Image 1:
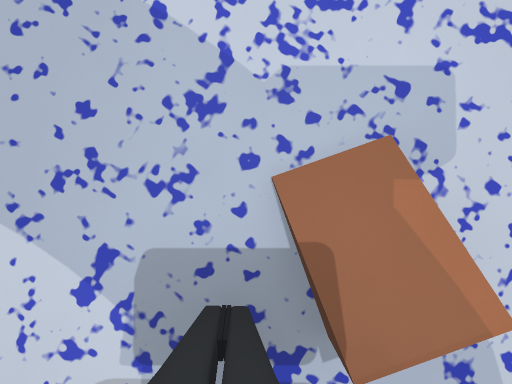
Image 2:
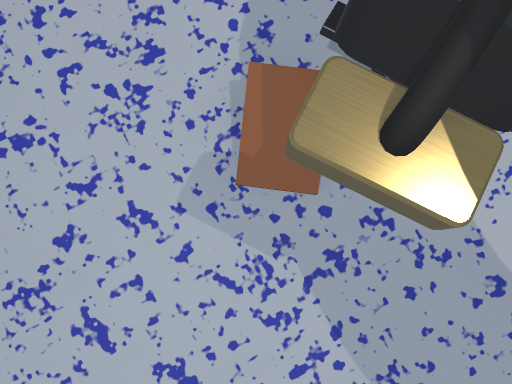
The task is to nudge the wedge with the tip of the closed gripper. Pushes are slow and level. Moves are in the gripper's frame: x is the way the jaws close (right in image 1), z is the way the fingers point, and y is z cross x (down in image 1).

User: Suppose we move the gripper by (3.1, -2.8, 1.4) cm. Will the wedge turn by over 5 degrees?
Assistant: Yes

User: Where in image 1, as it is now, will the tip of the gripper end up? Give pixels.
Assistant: (313, 233)

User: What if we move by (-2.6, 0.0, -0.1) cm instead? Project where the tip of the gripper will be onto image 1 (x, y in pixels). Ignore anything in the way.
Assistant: (156, 315)

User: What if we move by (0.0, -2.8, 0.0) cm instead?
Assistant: (225, 253)

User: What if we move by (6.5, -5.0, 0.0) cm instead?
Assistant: (440, 197)

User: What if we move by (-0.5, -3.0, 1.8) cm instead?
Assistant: (216, 219)
